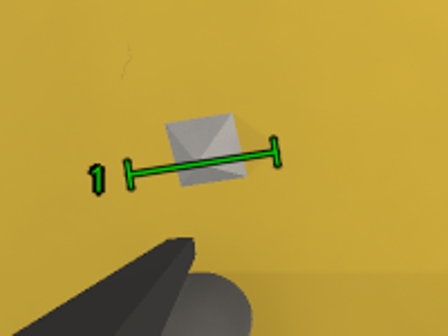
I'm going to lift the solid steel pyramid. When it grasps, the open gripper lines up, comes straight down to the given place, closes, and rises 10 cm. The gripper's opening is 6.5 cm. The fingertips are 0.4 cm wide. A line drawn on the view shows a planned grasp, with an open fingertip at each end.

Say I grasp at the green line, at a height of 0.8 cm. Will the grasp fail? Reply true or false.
true
